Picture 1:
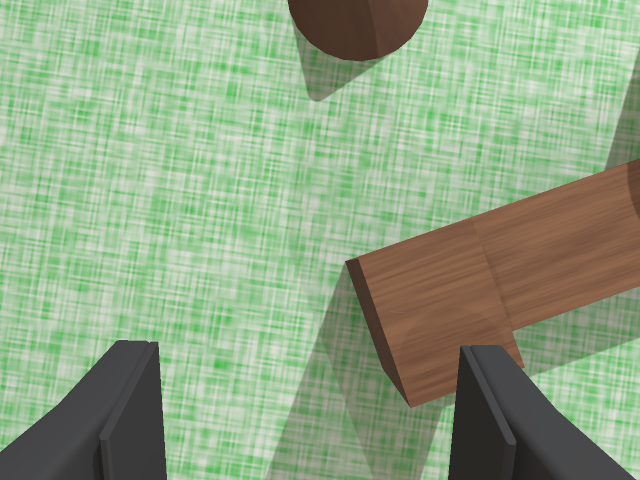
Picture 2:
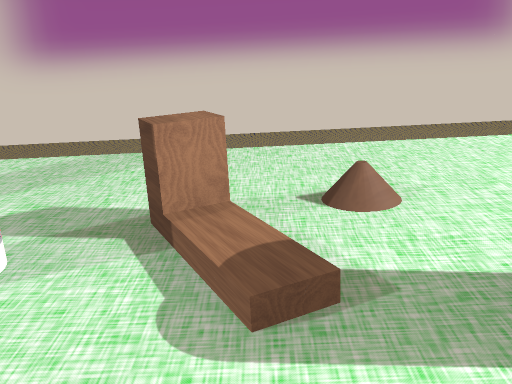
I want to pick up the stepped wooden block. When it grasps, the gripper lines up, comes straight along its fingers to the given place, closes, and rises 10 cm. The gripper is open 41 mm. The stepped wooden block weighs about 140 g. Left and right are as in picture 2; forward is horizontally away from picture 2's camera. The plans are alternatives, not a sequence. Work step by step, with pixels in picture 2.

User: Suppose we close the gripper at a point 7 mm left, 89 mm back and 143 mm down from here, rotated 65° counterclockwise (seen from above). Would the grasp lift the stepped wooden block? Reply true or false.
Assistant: Open fingertips: (109, 203) and (171, 206)
Their height above the table: 32 mm
Way in: clear.
Between the pads: nothing. They close 16 mm short of it.
Answer: false

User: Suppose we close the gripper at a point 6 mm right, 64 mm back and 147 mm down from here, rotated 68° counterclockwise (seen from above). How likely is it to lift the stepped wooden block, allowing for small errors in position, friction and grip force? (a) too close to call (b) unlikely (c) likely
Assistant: Open fingertips: (141, 197) and (201, 199)
Their height above the table: 28 mm
Way in: clear.
The fingers overlap it by 34 mm from their tips.
They meet a corner or a slope.
That's too steep for friction to hold.
Answer: b
